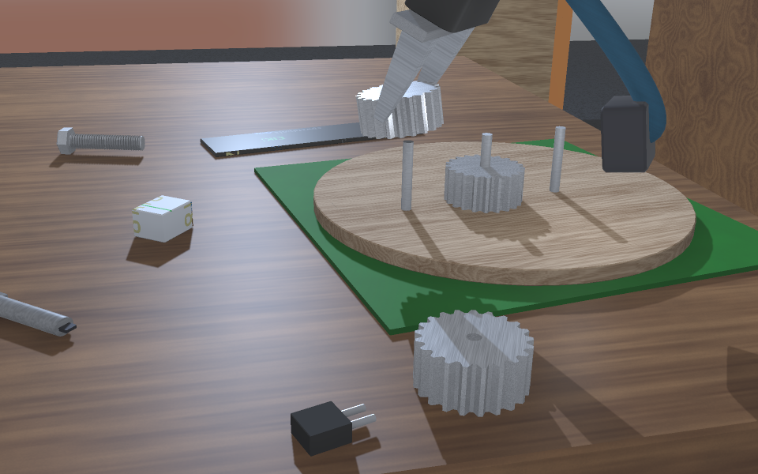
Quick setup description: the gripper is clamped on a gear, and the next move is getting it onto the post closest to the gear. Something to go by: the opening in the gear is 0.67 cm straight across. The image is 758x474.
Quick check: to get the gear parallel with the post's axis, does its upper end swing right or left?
Right

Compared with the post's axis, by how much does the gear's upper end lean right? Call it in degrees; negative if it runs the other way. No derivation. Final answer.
-8

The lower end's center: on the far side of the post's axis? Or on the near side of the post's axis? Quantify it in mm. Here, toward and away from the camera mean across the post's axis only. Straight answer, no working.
1.4 mm to the far side

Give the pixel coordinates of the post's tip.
[408, 141]

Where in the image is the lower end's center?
[402, 127]

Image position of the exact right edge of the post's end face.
[413, 141]

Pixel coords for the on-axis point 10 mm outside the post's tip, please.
[408, 125]

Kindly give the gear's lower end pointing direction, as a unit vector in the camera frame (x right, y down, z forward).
[0.13, 0.93, 0.35]

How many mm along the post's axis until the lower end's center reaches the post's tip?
8.1 mm

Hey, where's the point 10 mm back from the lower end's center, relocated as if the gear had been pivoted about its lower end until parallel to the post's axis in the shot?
[402, 111]

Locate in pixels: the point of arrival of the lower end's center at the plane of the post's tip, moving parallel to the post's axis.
[401, 140]
